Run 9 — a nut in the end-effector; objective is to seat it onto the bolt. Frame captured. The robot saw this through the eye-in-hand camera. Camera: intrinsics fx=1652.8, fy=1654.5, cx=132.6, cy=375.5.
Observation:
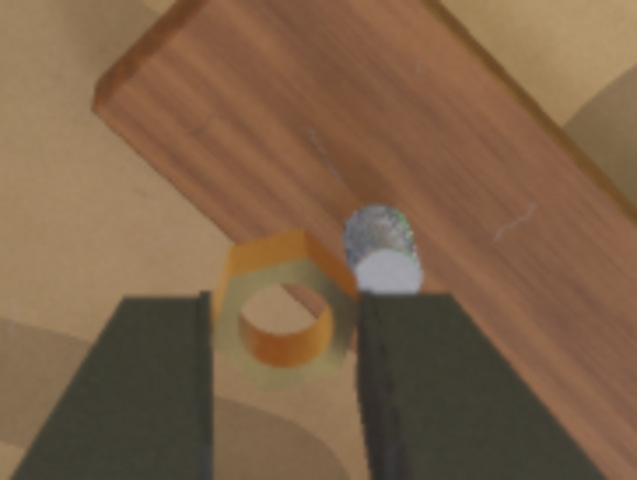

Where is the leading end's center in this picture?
(282, 293)

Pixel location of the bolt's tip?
(386, 280)

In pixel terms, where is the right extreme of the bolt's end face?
(420, 275)

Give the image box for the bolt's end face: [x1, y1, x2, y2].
[351, 249, 420, 311]

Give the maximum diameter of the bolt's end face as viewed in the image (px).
70

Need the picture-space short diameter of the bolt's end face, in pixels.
61

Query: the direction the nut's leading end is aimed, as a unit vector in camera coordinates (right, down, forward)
[0.04, -0.49, 0.87]

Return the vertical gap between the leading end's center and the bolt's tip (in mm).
20.4

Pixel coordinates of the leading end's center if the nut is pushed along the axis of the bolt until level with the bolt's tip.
(275, 208)

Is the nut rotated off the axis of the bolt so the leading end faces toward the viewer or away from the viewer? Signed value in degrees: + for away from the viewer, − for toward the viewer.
0.0

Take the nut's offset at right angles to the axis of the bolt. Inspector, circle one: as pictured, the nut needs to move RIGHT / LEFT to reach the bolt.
Right

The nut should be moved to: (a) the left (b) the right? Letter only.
b

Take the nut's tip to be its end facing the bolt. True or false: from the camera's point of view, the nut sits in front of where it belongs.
True

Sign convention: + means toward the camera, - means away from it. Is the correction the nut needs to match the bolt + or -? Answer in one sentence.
The correction is -.
